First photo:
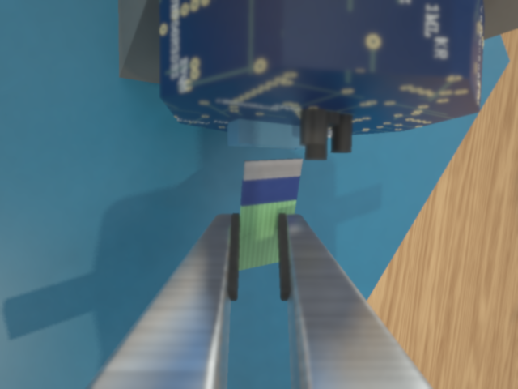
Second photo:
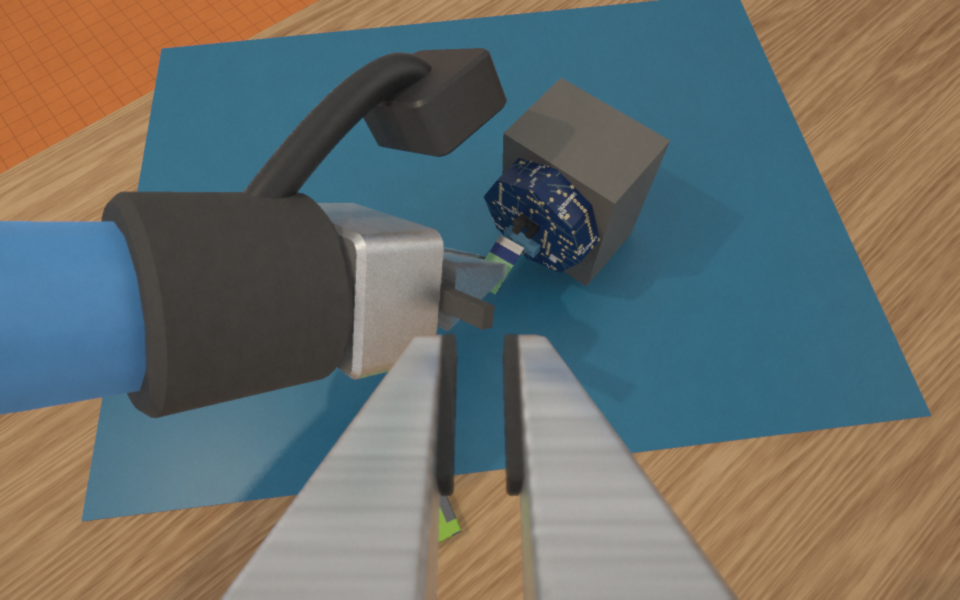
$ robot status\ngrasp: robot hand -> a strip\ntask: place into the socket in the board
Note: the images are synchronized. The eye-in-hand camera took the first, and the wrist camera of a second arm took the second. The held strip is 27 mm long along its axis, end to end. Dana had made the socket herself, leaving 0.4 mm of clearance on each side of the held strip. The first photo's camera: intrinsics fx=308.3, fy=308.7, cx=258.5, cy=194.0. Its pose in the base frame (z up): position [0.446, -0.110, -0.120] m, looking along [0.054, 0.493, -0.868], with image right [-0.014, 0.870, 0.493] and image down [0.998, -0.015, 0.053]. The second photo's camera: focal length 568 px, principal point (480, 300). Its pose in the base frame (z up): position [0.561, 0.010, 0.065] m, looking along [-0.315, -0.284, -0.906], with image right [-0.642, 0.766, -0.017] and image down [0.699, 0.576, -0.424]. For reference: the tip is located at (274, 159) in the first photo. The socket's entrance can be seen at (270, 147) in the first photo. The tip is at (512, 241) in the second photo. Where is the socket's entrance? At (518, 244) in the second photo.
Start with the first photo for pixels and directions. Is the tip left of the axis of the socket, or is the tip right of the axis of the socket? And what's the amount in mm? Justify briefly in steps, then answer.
Tip at (274, 159), socket at (270, 147)
Gap along the axis ≈ 3.2 mm
Pushed straight in, it lands at (274, 144)
Its miss has a component of 4.1 px right
Scale that way ≈ 4.48 px/mm
Offset = 4.1 / 4.48 = 0.9 mm
Final answer: Right, 0.9 mm
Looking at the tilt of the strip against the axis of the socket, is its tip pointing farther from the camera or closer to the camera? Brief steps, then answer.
If it were straight, the strip would be seen about 87° from end-on
It's seen about 105° from end-on
Its back end leans 105 - 87 = 18° farther from the camera, so its tip points closer to the camera
Final answer: Closer
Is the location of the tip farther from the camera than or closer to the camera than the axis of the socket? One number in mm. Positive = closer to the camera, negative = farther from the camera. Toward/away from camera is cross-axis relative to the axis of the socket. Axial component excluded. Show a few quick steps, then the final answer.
The first photo: tip at (274, 159), socket at (270, 147)
The second photo: tip at (512, 241), socket at (518, 244)
Let g be the gap along the axis, d the offset away from the first photo's camera, and s the offset to the right in the first photo
s ≈ 0.9 mm
In the first photo it looks 2.7 mm out along the axis: 1.0 g + 0.1 d = 2.7
In the second photo it looks -3.5 mm across the axis (right is positive): 0.77 d + 0.64 s = -3.5
Solving: g = 3.2 mm, d = -5.3 mm
Final answer: +5.3
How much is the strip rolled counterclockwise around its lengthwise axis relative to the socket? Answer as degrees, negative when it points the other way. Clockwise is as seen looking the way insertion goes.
+2
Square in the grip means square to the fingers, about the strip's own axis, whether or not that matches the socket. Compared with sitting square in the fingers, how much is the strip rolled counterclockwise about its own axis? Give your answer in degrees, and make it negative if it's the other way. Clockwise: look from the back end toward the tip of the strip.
-26
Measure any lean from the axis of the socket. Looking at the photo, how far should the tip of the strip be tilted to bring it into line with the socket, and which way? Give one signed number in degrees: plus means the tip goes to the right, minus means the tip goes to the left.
-5°
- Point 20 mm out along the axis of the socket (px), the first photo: (269, 232)
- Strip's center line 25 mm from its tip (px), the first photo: (263, 258)
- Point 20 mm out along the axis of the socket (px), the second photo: (493, 271)
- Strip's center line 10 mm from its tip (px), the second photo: (501, 258)
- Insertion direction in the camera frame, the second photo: [0.64, -0.70, 0.31]
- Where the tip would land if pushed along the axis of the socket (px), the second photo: (516, 237)
